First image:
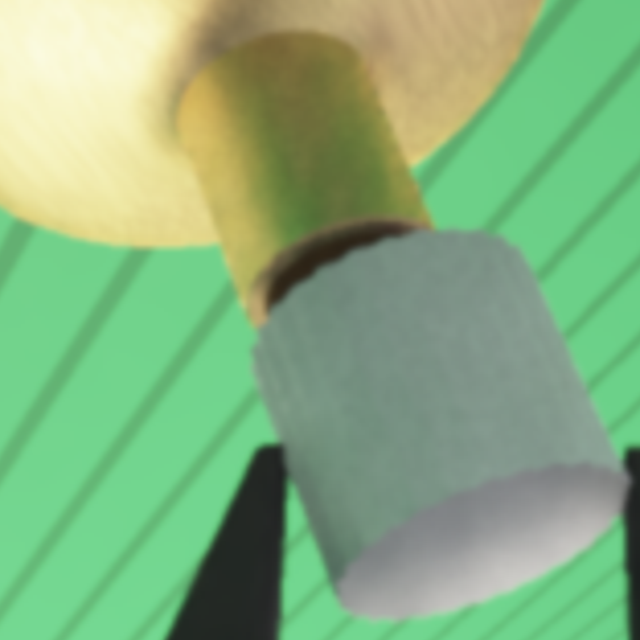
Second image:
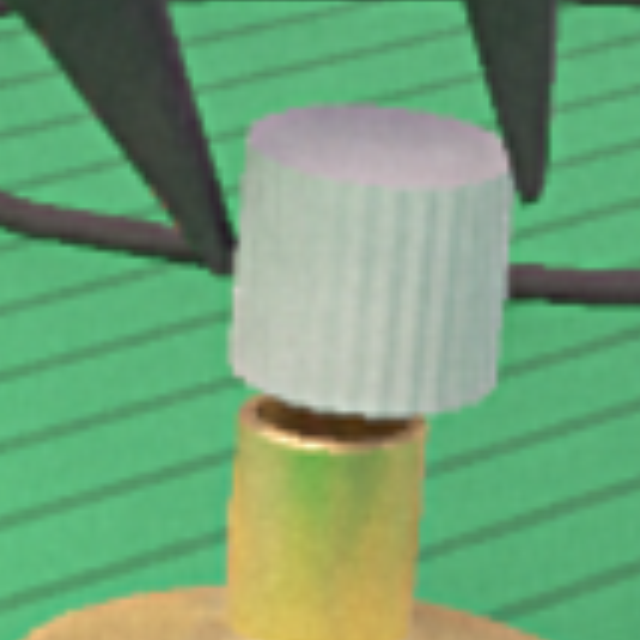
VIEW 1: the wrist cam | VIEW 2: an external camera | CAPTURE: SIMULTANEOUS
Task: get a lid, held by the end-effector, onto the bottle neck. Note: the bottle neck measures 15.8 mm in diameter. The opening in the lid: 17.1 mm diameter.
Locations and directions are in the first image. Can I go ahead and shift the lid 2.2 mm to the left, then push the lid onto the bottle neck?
Yes. It's already straight, so go ahead.
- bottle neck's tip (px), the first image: [346, 286]
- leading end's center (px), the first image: [391, 321]
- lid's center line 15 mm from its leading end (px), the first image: [463, 493]
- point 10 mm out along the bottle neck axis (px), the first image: [389, 395]
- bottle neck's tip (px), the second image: [332, 415]
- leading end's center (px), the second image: [362, 369]
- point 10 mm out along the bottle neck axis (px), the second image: [341, 300]
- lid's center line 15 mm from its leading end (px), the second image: [377, 196]
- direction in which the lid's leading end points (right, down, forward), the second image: [-0.10, 0.91, 0.40]
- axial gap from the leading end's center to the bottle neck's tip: 4.2 mm
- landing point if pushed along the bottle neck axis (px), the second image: [358, 417]
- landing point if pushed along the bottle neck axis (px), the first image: [373, 276]
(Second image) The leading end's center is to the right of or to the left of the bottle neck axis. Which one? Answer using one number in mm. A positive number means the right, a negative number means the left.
+2.2
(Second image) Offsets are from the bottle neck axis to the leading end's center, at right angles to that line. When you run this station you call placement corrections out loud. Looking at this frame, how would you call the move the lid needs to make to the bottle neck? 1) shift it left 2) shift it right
1
